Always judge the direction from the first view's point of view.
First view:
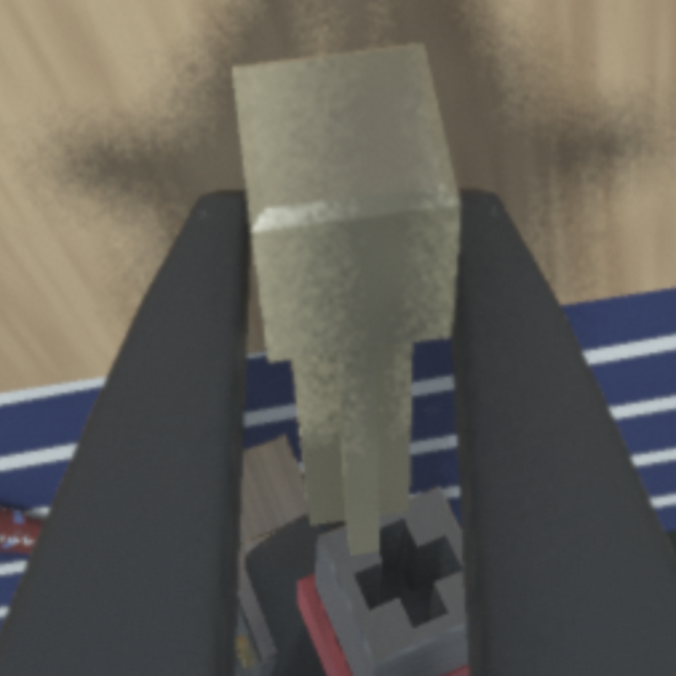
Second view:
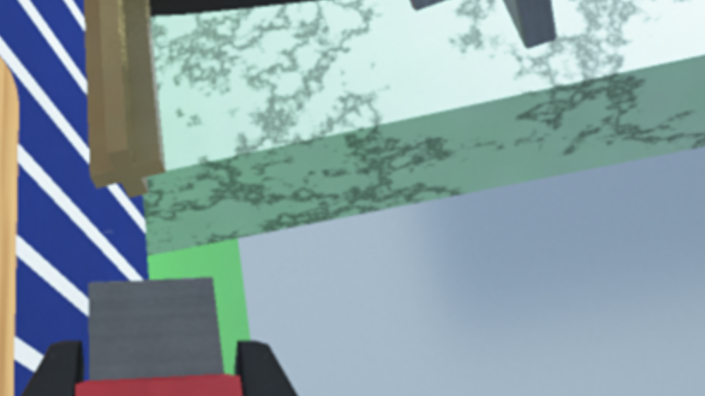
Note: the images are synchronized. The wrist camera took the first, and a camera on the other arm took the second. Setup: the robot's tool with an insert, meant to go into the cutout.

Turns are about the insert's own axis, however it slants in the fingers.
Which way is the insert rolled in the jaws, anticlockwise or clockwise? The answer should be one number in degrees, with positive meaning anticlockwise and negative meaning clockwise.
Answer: 8
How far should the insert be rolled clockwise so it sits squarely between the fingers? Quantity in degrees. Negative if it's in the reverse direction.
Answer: 8
